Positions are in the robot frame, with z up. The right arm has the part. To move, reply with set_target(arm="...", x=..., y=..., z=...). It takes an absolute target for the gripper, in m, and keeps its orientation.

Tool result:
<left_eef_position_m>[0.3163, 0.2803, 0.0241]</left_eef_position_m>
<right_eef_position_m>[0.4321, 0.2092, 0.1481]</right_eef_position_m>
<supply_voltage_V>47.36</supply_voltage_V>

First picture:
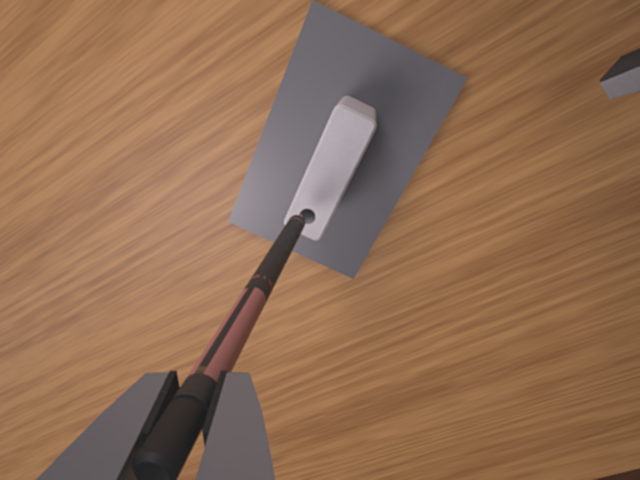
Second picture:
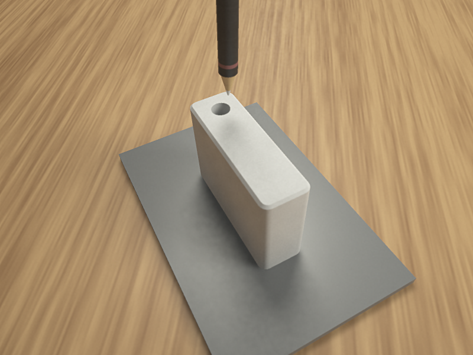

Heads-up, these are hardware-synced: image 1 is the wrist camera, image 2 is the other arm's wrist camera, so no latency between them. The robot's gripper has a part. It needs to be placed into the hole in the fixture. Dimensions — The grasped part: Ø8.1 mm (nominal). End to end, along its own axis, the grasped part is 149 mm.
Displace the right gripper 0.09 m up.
set_target(arm="right", x=0.4321, y=0.2092, z=0.2381)
